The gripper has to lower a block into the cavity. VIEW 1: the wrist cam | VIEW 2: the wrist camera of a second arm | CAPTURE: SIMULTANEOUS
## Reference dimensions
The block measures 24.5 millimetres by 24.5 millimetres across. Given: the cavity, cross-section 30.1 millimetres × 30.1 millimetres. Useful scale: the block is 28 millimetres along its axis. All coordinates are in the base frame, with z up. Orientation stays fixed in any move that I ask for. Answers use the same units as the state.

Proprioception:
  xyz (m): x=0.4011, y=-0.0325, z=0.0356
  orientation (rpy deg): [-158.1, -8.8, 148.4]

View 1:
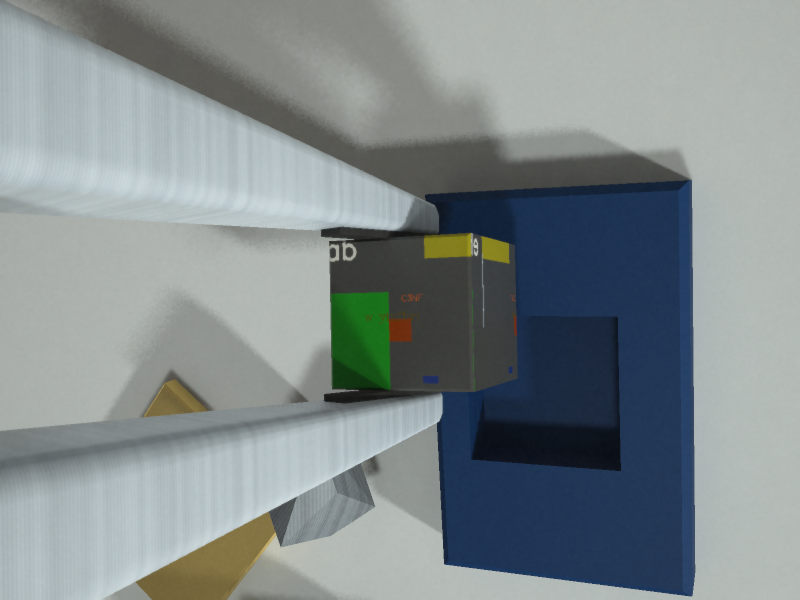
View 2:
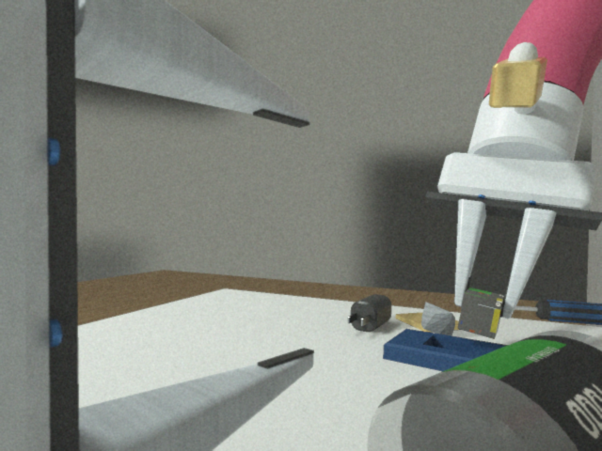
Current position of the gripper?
x=0.4011, y=-0.0325, z=0.0356
